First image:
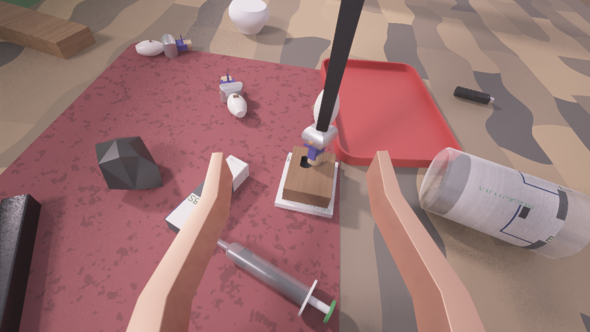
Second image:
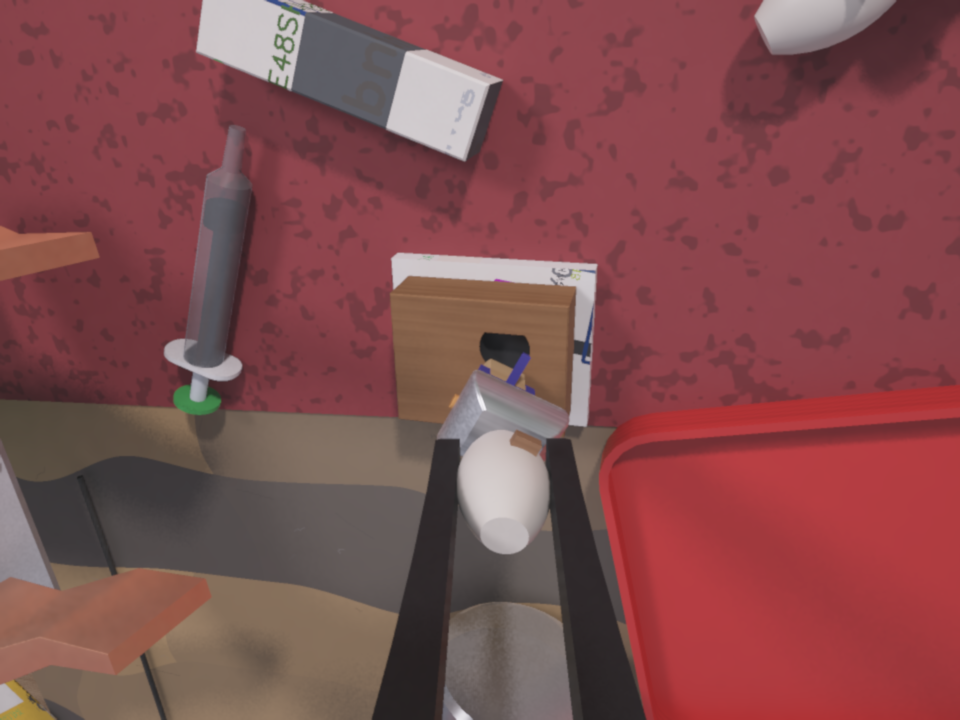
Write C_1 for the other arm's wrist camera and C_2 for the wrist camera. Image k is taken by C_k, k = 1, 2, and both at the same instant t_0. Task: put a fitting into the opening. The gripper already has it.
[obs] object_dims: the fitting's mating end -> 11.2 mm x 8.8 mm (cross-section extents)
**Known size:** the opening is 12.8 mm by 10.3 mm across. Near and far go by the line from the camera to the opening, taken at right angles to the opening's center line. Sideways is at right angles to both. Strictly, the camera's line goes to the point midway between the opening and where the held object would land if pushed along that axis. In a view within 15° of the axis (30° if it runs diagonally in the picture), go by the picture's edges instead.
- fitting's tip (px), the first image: [313, 161]
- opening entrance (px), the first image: [305, 161]
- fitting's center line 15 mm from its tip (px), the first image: [317, 145]
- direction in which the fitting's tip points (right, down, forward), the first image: [-0.15, 0.78, 0.61]
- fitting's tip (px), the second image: [501, 376]
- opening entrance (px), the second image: [504, 348]
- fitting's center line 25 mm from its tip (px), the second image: [502, 428]
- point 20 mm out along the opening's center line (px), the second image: [485, 384]
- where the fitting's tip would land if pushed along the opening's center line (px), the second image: [503, 371]
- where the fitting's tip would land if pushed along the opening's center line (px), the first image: [313, 163]
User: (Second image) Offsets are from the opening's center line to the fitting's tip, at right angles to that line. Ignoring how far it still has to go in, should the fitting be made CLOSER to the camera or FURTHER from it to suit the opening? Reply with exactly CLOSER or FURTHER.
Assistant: CLOSER
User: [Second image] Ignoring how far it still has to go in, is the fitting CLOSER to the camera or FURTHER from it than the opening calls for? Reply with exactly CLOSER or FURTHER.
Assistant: FURTHER
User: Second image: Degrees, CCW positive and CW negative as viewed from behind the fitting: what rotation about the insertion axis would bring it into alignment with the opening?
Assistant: 28°
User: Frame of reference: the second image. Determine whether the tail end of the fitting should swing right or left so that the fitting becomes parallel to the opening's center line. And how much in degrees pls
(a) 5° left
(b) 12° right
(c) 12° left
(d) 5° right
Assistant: c
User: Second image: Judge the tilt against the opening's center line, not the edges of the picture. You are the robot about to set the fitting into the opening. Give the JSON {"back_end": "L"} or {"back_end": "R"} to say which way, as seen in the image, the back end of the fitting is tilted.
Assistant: {"back_end": "R"}
